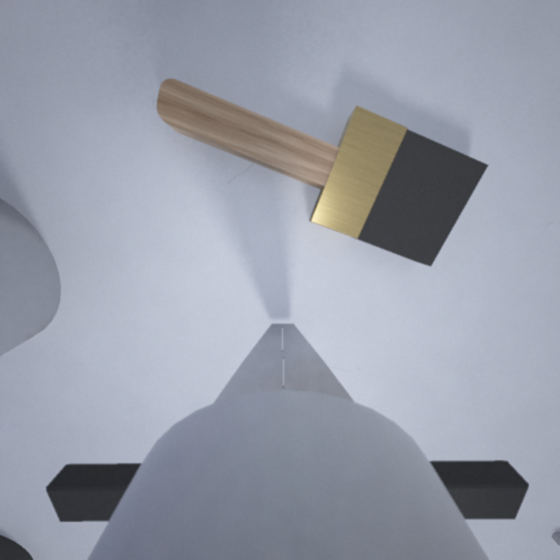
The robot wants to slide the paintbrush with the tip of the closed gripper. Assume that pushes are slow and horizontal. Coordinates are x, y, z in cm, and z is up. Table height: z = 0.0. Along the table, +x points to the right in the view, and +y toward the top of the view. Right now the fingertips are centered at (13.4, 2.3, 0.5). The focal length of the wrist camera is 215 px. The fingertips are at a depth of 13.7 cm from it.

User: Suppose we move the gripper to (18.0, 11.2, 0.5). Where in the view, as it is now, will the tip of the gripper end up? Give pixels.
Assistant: (370, 174)

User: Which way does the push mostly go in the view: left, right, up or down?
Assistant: up

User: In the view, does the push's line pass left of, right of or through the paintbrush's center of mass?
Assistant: Right of it

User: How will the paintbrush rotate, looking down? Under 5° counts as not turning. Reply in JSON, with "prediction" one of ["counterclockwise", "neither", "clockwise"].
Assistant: {"prediction": "counterclockwise"}
